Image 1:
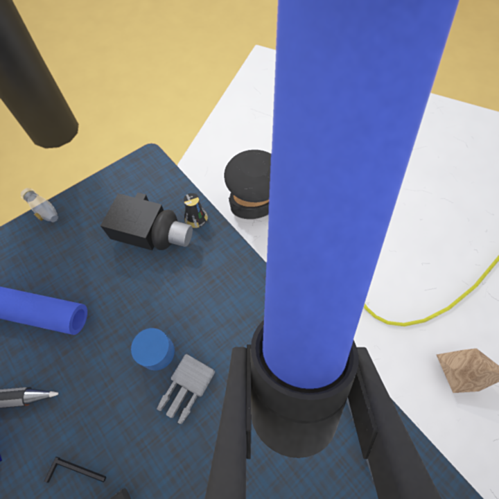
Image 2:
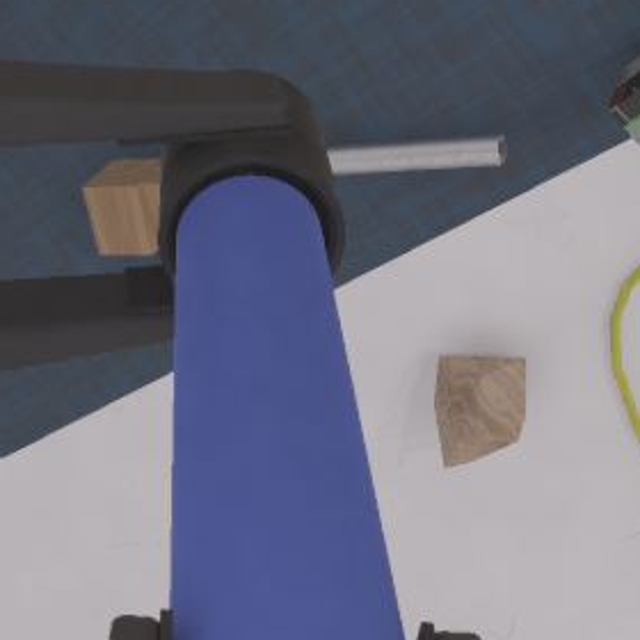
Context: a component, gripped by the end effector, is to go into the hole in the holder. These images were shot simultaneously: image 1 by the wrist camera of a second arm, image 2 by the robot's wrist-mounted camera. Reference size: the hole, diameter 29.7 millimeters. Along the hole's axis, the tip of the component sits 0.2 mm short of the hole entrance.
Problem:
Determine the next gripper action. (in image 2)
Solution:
It's lined up and straight, so guide it straight in.

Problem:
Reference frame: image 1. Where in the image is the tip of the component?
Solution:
[304, 349]

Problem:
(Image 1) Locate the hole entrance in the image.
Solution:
[304, 348]

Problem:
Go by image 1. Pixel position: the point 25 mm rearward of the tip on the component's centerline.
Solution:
[313, 297]

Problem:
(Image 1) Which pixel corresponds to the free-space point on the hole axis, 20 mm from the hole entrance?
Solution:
[310, 307]

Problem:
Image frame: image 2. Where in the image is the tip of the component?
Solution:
[248, 241]

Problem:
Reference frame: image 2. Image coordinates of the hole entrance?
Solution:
[251, 240]

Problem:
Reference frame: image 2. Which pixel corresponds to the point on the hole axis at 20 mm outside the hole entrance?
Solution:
[256, 296]

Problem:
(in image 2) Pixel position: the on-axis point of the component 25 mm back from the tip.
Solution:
[255, 313]

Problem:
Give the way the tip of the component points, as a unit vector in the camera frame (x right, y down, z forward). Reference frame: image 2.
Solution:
[0.02, -0.53, 0.85]

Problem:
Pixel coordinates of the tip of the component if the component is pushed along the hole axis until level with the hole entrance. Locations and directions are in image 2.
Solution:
[248, 240]

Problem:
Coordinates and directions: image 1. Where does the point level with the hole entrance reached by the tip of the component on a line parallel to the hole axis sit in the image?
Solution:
[304, 349]

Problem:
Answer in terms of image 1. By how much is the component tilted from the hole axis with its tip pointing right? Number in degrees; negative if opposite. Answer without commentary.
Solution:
0

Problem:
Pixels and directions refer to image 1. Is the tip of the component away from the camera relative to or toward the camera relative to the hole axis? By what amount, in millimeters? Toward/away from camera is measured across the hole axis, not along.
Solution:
1 mm toward
